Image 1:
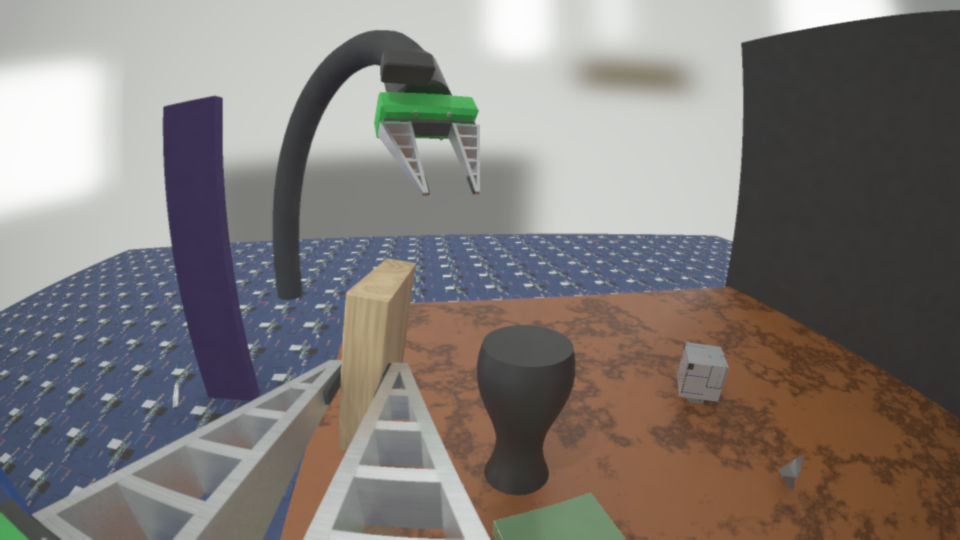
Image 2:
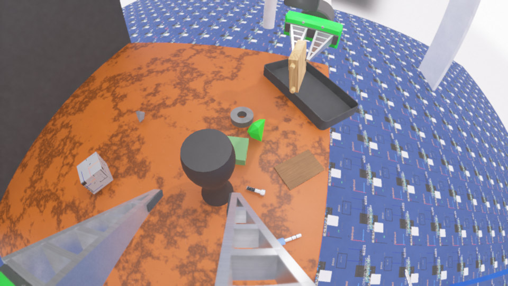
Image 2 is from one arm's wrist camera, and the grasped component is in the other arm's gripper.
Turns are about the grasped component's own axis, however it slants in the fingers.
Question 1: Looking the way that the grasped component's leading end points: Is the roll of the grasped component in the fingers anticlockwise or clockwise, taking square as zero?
clockwise
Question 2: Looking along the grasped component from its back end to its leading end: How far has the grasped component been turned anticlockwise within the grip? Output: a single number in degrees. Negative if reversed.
-9.2
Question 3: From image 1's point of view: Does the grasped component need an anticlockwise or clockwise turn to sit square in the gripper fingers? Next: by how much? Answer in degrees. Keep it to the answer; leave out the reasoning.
9.2° anticlockwise
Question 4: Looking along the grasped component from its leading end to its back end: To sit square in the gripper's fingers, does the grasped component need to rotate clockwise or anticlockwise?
clockwise
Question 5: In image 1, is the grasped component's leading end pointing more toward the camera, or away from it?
away
